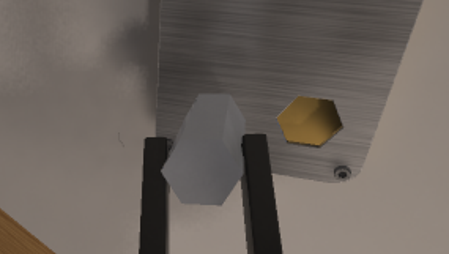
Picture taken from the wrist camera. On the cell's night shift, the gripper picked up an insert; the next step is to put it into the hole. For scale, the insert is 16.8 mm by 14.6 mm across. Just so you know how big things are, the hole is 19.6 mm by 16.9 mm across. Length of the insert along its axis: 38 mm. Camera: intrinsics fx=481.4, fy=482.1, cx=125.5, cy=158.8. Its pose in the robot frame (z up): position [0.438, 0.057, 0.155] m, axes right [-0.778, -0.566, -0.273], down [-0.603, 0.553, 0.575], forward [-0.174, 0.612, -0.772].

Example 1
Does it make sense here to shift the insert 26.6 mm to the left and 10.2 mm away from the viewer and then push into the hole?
Not yet. That move goes the wrong way. Swing the insert's rear end 3° to the left and 14° away from the viewer, pivoting on its tip. Turn it 7° clockwise, as seen from its rear end. Move the insert 26.6 mm to the right and 10.2 mm away from the viewer. Then push it straight in.
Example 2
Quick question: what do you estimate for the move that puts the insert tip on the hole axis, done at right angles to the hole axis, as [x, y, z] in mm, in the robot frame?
[-26.8, -9.6, 0.0]
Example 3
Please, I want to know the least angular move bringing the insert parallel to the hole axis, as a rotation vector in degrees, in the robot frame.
[-13, -7, 0]
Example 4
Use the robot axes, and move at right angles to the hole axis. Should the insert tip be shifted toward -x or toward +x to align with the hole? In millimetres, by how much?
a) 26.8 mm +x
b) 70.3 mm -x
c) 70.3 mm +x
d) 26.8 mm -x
d
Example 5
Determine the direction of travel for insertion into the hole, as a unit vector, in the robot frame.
[0.00, 0.00, -1.00]
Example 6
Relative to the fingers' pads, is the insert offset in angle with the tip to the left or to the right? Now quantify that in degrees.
7° right
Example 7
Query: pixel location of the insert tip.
(214, 119)
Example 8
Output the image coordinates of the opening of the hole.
(309, 122)
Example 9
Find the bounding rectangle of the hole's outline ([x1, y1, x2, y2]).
[277, 96, 341, 147]
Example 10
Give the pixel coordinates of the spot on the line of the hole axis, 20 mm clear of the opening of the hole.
(310, 160)
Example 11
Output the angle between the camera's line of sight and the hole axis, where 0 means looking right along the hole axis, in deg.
31
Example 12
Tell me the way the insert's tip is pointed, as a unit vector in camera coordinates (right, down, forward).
[0.24, -0.36, 0.90]
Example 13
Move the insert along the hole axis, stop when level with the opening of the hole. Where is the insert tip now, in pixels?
(222, 88)
